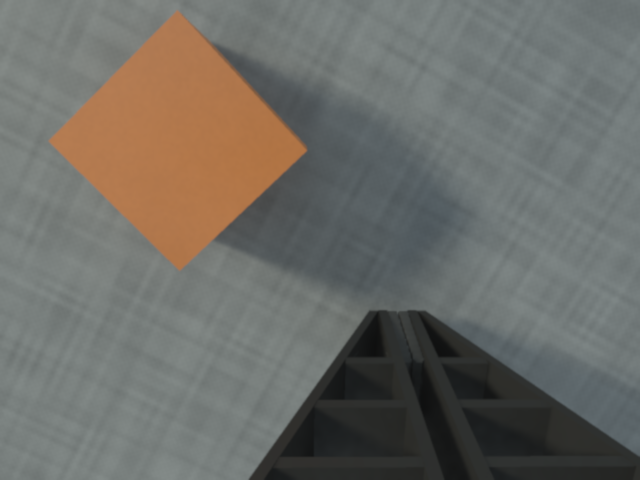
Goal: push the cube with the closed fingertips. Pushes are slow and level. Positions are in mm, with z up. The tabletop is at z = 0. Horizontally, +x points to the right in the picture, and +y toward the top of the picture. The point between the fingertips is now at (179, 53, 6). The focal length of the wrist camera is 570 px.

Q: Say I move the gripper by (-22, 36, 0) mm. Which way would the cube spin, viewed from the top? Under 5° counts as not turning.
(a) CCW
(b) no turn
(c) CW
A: a

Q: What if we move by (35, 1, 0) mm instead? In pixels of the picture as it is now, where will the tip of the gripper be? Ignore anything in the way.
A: (588, 341)
